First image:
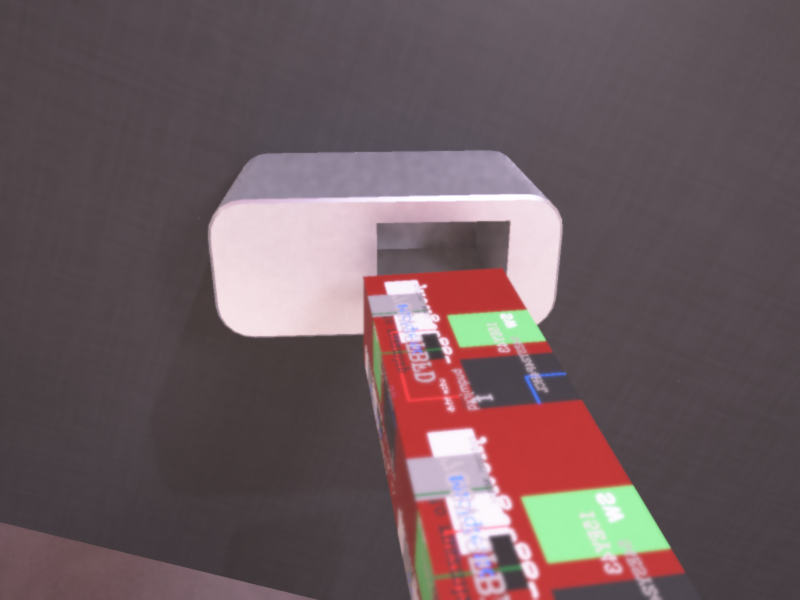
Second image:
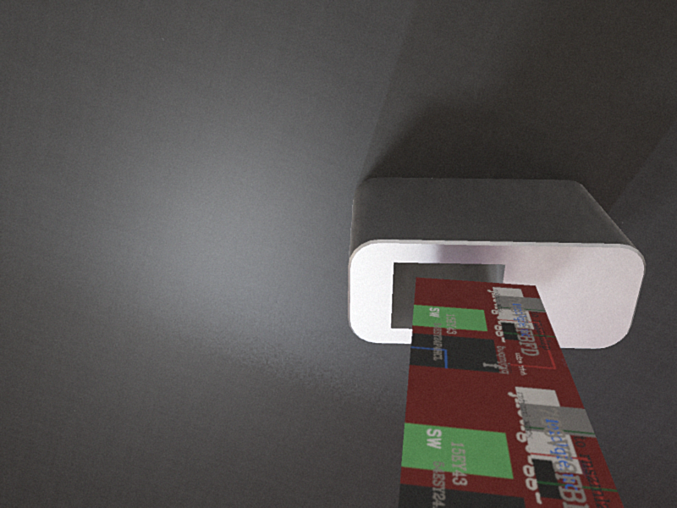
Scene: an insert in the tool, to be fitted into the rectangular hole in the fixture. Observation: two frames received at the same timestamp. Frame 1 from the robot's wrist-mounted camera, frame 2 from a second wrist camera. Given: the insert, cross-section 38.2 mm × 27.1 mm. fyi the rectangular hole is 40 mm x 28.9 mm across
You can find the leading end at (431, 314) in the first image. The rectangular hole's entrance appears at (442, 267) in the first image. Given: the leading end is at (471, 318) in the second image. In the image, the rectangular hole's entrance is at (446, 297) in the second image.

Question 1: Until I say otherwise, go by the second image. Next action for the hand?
Tilt the insert's back end 3.5° to the right and 8.6° further from the camera, pivoting on its leading end. Shift the insert 6.9 mm to the left and 3.8 mm further from the camera. Then guide it straight in.
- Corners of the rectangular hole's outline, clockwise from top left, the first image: (376, 223), (510, 220), (504, 308), (377, 311)
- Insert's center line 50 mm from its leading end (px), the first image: (476, 436)
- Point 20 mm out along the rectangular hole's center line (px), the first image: (451, 292)
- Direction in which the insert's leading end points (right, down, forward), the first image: [-0.15, -0.51, 0.85]
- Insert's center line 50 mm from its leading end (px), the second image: (482, 404)
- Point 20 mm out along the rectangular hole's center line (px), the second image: (452, 328)
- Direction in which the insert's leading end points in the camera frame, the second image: [0.15, -0.34, 0.93]
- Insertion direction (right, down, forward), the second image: [0.05, -0.46, 0.89]
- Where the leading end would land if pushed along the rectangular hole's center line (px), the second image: (462, 285)
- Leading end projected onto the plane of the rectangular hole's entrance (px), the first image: (424, 284)
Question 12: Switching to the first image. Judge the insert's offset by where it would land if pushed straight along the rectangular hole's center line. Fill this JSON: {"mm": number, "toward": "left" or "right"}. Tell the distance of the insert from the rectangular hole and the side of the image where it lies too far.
{"mm": 6.9, "toward": "left"}
